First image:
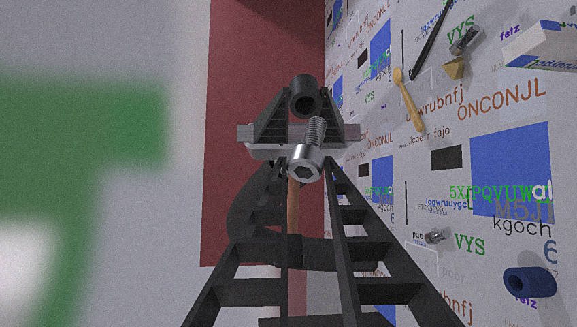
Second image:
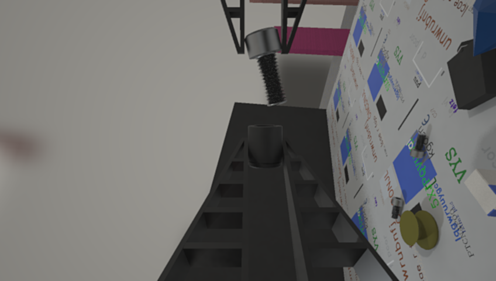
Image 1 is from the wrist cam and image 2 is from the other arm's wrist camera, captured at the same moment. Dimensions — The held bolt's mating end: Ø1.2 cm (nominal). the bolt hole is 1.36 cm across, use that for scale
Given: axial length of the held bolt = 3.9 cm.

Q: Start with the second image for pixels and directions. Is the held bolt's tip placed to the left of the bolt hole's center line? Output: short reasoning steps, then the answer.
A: Tip at [277, 103], bolt hole at [265, 125]
Gap along the axis ≈ 12.8 mm
Pushed straight in, it lands at [277, 126]
Its miss has a component of 11.8 px to the right
Scale that way ≈ 1.71 px/mm
Offset = 11.8 / 1.71 = 6.9 mm
Answer: No
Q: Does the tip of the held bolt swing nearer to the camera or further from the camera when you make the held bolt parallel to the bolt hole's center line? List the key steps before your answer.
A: If it were straight, the held bolt would be seen about 92° from end-on
It's seen about 85° from end-on
Its tail end leans 92 - 85 = 7° nearer to the camera, so its tip points further from the camera
Answer: Nearer
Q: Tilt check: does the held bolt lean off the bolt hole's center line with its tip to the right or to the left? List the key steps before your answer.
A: Tip at [277, 103]
30 mm back along its center line: [264, 50]
If it were straight, that would be at [278, 49]
The difference has a component of 13.6 px to the left
At about 1.82 px/mm, that's 13.6 / 1.82 = 7.5 mm
Its tail end leans asin(7.5 / 30) = 14° that way, so its tip points to the right
Answer: Right
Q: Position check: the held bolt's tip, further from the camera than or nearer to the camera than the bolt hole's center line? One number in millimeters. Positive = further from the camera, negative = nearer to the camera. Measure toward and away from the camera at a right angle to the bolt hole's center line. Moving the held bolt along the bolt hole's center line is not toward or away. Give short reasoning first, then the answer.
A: The second image: tip at [277, 103], bolt hole at [265, 125]
The first image: tip at [317, 123], bolt hole at [305, 105]
Let g be the gap along the axis, d the offset away from the second image's camera, and s the offset to the right in the second image
s ≈ 6.9 mm
In the second image it looks 12.6 mm out along the axis: 1.0 g + 0.06 d = 12.6
In the first image it looks 11.2 mm out along the axis: 0.52 g - 0.83 d + 0.19 s = 11.2
Solving: g = 12.8 mm, d = -3.9 mm
Answer: -3.9
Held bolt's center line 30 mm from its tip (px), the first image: [307, 159]
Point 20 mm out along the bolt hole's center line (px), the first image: [307, 124]
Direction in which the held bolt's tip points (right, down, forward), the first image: [0.25, -0.73, 0.64]
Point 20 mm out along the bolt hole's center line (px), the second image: [265, 91]
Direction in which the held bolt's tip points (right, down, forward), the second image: [0.26, 0.94, 0.21]
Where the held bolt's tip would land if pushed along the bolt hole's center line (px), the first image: [315, 111]
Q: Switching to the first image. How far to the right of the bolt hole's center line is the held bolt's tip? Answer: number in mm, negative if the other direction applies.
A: 5.7
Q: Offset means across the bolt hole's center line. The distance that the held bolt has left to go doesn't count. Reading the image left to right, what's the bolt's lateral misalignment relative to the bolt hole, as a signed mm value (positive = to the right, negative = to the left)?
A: +5.7 mm
